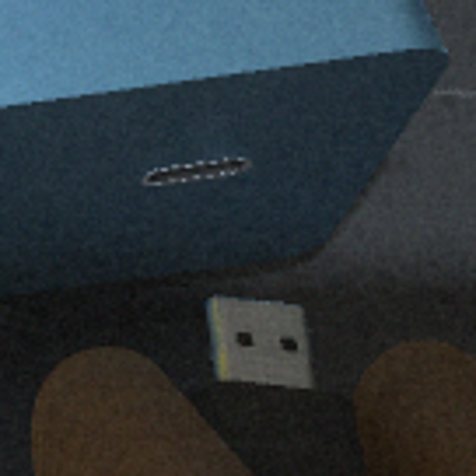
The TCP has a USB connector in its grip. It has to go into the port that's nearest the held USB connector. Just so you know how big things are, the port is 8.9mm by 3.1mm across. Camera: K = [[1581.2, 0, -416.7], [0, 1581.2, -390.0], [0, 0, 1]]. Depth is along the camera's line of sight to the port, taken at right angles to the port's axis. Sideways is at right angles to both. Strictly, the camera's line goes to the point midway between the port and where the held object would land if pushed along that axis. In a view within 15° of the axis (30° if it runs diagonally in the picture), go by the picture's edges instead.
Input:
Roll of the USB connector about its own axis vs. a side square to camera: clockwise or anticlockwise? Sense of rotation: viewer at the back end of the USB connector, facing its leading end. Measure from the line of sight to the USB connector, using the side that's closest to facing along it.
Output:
Clockwise

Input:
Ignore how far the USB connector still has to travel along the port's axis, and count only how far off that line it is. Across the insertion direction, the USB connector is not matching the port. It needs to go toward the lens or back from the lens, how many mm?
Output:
Back from the lens, 3.5 mm.

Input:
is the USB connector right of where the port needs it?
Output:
yes

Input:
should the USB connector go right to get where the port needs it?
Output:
no

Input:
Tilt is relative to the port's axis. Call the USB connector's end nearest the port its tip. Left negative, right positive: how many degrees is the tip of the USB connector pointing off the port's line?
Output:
11°

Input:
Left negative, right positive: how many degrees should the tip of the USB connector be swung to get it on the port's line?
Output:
-11°
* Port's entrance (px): (196, 171)
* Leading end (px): (254, 303)
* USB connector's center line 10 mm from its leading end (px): (274, 433)
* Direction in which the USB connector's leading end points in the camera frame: [0.10, -0.78, 0.61]
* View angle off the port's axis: 73 degrees
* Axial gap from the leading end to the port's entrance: 12.7 mm
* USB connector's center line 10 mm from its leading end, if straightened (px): (299, 432)
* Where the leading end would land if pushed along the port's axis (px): (204, 157)
